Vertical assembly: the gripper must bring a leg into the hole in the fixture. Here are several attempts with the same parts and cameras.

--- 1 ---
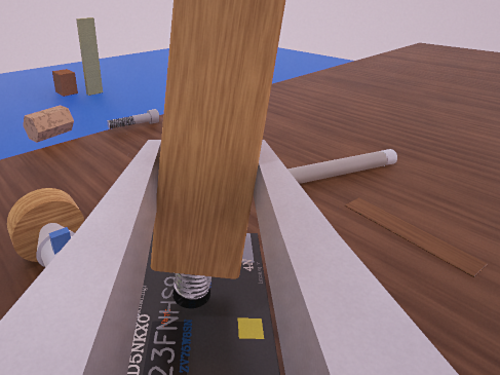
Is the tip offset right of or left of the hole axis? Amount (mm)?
right, 0.1 mm
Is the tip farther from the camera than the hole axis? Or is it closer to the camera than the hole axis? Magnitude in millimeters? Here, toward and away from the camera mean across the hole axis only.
farther, 1.7 mm
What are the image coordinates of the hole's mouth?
(191, 292)
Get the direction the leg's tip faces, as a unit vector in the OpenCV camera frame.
[-0.11, 0.91, 0.41]
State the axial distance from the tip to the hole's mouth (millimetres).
2.2 mm

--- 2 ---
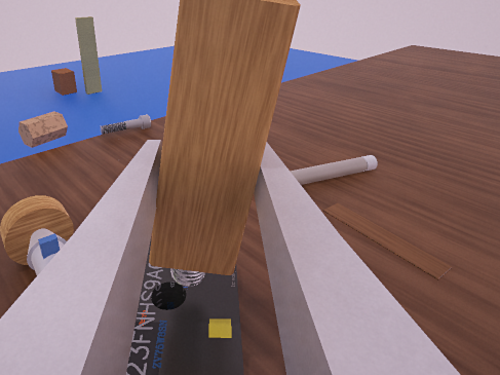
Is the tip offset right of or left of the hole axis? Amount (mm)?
right, 9.2 mm
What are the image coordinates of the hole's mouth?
(168, 295)
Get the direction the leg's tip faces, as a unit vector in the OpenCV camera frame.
[-0.14, 0.84, 0.53]
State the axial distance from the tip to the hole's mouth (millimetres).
13.4 mm

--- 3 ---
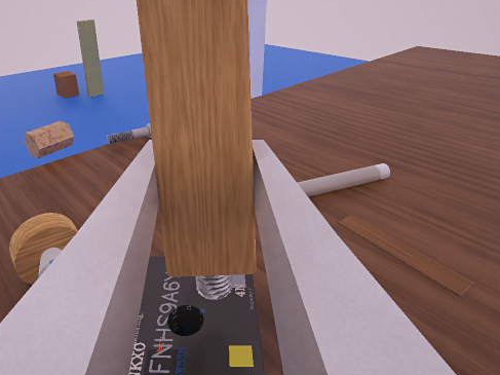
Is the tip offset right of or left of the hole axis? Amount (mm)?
right, 13.3 mm
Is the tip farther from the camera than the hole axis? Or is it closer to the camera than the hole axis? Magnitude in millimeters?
farther, 0.3 mm
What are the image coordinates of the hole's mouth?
(185, 319)
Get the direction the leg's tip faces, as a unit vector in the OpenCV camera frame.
[0.06, 0.91, 0.41]
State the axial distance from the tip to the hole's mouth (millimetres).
19.2 mm

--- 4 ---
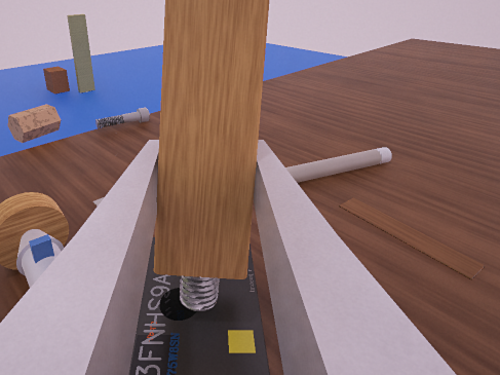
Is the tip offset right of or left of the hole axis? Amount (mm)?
right, 7.9 mm
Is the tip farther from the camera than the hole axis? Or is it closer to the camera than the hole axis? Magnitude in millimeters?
farther, 0.6 mm
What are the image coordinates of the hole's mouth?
(179, 303)
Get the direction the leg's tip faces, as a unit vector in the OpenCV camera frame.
[-0.06, 0.96, 0.28]
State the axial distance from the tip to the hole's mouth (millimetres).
1.3 mm

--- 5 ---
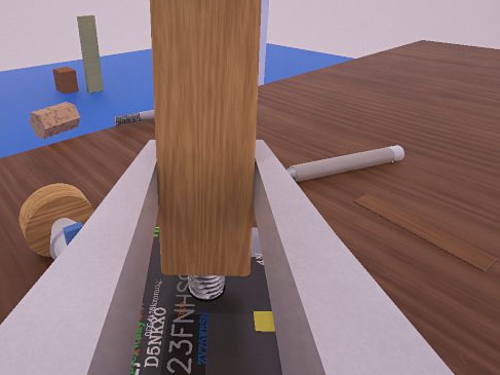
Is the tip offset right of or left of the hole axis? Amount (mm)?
0.0 mm
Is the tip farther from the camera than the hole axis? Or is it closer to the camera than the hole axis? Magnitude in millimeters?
0.0 mm
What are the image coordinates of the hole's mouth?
(206, 286)
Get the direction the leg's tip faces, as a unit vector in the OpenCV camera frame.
[0.00, 0.91, 0.42]
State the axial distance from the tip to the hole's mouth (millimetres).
0.1 mm

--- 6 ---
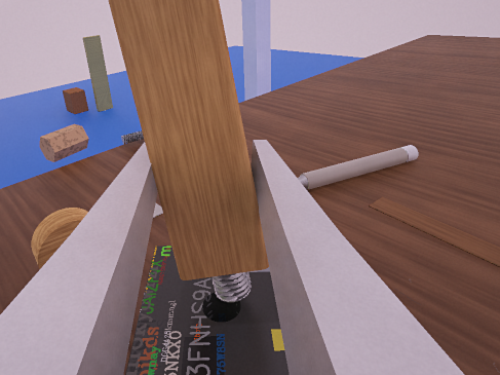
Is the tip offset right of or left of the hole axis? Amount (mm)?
right, 5.5 mm
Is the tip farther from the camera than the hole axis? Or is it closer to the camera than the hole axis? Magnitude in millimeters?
farther, 2.8 mm
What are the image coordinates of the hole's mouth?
(221, 305)
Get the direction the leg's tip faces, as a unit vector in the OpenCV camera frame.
[0.20, 0.91, 0.36]
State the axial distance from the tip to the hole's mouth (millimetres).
6.1 mm

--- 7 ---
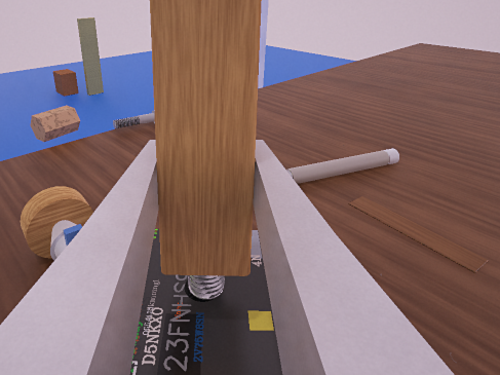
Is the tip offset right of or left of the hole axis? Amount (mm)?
right, 1.6 mm
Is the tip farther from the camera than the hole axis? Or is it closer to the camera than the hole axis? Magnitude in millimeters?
closer, 3.3 mm
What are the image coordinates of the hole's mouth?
(202, 287)
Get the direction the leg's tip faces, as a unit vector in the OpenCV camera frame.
[0.00, 0.91, 0.42]
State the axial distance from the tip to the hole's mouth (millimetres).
3.9 mm

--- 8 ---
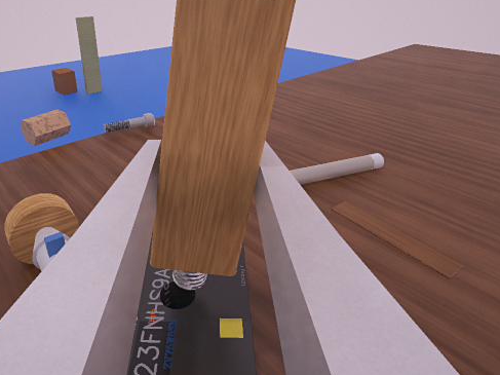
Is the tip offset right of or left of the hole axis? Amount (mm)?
right, 5.7 mm
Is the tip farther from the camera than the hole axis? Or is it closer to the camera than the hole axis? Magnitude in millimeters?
farther, 0.3 mm
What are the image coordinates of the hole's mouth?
(177, 294)
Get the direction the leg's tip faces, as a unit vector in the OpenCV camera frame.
[-0.13, 0.86, 0.50]
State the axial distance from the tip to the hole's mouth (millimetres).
10.4 mm
